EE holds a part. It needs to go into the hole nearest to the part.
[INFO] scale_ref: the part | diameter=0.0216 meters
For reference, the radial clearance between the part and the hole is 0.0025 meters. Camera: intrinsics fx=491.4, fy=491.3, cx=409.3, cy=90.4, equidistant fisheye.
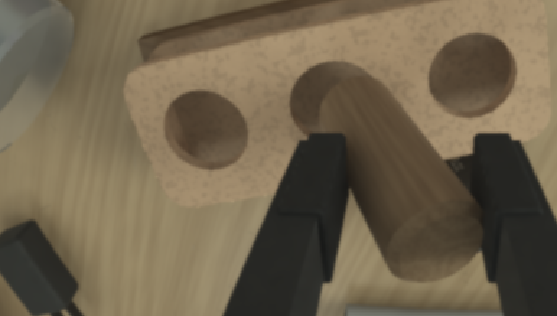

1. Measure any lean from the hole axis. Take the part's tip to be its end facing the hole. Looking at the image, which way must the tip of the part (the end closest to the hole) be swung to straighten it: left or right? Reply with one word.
right

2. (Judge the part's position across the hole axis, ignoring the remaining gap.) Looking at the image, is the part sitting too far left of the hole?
No

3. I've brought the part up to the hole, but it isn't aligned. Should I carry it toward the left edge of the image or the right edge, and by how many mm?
The left edge, 5.4 mm

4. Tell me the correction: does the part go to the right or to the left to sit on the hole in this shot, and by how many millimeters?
To the left, 5.4 millimeters

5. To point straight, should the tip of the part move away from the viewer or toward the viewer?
away

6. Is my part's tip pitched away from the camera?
No.
